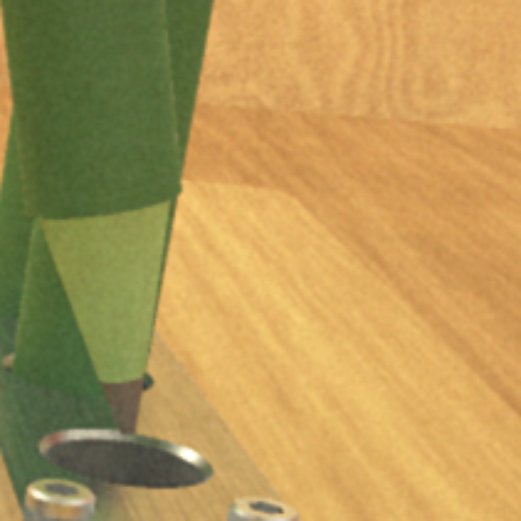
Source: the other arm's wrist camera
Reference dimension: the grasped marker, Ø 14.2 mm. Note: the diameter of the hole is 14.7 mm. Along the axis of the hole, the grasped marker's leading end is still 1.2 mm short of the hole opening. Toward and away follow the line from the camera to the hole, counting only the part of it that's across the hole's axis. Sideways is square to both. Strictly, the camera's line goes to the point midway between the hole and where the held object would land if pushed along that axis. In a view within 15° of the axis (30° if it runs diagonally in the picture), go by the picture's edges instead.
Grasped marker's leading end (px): [127, 432]
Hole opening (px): [125, 457]
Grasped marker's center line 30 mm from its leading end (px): [94, 128]
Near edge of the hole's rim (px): [120, 482]
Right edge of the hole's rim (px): [205, 470]
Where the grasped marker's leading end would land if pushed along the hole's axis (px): [125, 444]
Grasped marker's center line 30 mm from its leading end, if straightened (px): [183, 126]

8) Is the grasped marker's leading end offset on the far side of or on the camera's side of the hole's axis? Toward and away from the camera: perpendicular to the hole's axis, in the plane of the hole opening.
Far side

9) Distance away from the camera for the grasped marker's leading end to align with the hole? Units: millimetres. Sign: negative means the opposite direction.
-4

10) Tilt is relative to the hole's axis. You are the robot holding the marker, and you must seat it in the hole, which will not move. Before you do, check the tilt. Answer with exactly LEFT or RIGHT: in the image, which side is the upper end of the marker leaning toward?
LEFT

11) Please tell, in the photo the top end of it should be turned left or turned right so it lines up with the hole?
right
